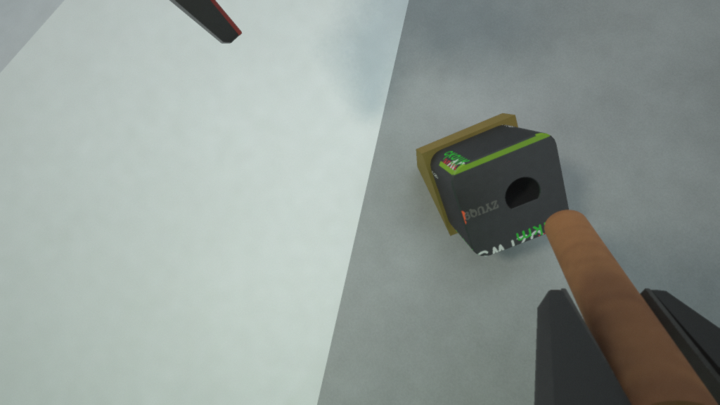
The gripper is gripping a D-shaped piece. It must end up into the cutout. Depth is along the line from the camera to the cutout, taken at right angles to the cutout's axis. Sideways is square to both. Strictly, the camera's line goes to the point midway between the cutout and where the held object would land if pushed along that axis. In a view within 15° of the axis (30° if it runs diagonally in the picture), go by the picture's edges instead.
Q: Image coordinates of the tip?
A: [565, 226]
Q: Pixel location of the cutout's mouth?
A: [522, 194]
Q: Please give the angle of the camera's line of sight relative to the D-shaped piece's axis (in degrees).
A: 33.8
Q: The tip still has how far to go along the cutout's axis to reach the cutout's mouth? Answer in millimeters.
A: 24.1 mm
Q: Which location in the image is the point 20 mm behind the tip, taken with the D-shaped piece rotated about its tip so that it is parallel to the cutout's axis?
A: [625, 262]
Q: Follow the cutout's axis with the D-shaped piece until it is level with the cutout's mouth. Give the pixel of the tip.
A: [520, 199]
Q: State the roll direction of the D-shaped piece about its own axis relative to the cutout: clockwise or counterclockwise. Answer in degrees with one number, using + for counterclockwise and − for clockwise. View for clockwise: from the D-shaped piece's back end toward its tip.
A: -0.3
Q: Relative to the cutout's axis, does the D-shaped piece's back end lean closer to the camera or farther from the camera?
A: closer
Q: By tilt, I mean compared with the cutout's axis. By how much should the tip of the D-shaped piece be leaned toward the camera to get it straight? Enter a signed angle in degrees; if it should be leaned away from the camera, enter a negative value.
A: 12.8°
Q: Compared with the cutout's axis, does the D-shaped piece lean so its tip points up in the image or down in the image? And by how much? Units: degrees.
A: 16.0 degrees up
